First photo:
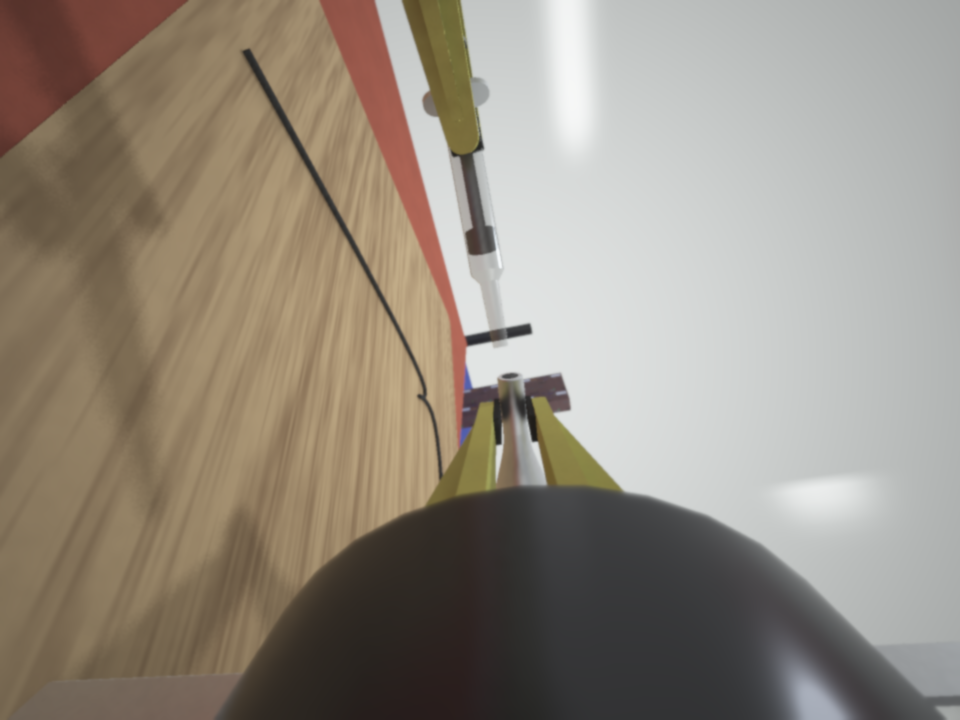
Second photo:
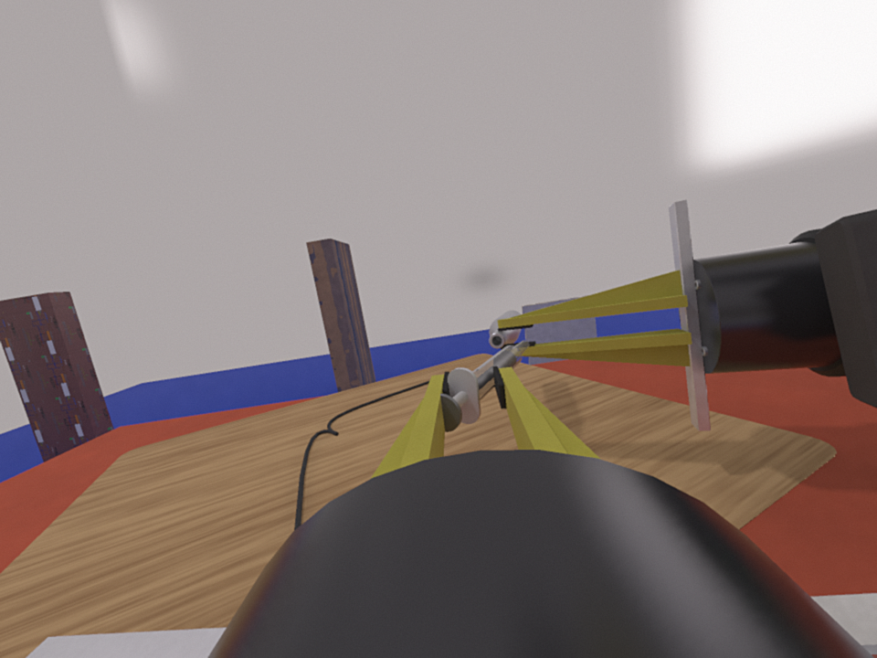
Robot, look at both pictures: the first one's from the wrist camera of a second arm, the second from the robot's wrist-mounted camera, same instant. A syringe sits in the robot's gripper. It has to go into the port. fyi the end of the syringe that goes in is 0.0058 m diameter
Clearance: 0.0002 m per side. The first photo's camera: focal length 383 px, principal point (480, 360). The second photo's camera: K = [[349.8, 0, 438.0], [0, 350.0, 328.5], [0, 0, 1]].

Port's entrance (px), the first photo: (509, 376)
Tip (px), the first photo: (500, 347)
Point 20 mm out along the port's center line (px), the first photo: (504, 321)
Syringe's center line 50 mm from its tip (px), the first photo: (471, 186)
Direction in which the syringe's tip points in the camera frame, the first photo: [0.18, 0.98, 0.01]
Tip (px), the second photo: (525, 344)
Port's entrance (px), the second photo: (496, 340)
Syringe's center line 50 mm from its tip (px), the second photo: (491, 372)
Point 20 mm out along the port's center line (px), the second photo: (493, 345)
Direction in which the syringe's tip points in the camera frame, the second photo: [0.49, -0.20, 0.85]
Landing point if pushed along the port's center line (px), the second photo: (525, 340)
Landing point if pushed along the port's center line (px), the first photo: (506, 393)
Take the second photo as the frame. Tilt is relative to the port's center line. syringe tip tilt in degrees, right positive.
14
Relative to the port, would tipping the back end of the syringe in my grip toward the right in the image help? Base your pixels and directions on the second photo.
Yes
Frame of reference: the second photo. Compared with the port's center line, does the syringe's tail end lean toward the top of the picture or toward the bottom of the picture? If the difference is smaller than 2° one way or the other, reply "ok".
Down
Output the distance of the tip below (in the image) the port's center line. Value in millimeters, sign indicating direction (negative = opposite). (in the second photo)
-0.8
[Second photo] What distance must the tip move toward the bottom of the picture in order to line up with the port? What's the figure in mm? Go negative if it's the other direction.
+0.8
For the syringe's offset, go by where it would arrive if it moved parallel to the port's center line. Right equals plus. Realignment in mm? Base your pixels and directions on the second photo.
-16.8 mm
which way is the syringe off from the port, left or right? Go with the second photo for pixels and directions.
right
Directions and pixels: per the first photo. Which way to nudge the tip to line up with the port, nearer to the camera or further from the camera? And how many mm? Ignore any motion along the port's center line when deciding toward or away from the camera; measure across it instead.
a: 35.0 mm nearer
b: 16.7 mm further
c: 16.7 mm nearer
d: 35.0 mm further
b
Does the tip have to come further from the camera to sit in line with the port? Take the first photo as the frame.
Yes
